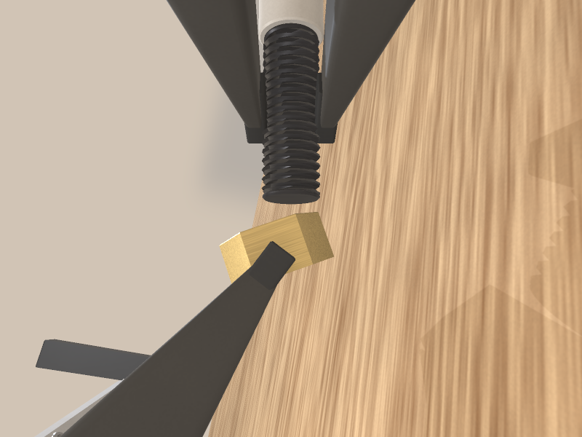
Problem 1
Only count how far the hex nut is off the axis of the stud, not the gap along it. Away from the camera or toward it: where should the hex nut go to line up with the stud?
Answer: Toward it
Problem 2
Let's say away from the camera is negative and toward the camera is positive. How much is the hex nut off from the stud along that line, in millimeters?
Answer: -10.1 mm
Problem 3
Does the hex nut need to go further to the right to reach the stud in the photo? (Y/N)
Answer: Y
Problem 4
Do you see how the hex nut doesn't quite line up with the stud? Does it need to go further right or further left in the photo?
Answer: It needs to go further right.
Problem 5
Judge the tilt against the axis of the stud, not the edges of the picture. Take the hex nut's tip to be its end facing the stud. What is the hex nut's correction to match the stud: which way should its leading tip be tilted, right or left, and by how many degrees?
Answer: Right, 19 degrees
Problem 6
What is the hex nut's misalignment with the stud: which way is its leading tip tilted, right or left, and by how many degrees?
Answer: Left, 19 degrees
